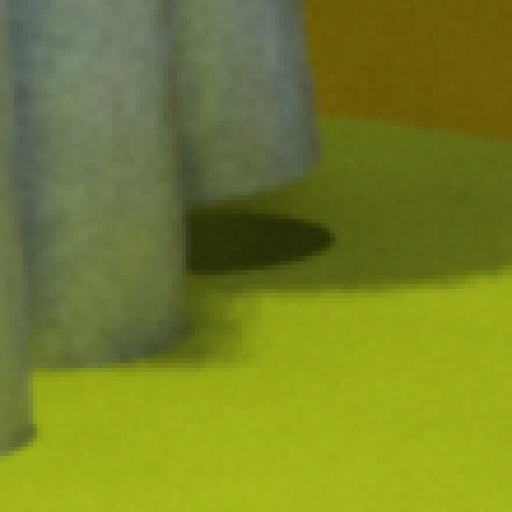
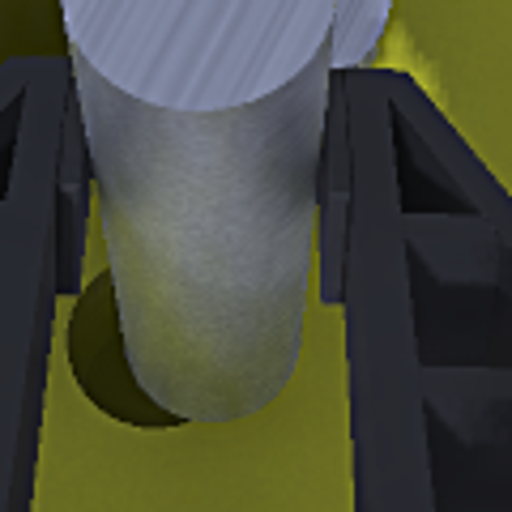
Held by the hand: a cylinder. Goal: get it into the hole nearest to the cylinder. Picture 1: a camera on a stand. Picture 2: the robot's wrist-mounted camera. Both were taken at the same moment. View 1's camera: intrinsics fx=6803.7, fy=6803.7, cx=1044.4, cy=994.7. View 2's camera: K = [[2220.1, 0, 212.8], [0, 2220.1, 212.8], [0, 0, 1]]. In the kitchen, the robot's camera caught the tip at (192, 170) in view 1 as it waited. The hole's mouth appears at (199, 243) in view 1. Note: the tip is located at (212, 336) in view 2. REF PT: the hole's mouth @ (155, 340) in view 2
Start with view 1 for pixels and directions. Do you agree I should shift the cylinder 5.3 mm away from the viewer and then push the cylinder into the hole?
No. That move goes the wrong way. Tilt the cylinder's upper end 6° to the right and 2° away from the viewer, pivoting on its tip. Move the cylinder 5.3 mm toward the viewer. Then guide it straight in.
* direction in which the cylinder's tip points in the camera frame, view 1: [0.10, 0.92, 0.38]
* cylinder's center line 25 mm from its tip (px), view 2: (209, 256)
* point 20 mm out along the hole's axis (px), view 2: (153, 301)
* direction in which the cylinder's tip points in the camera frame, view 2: [0.01, 0.31, 0.95]
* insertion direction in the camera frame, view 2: [-0.02, 0.22, 0.98]
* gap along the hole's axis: 3.4 mm
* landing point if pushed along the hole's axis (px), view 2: (212, 342)
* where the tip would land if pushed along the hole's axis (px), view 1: (195, 223)
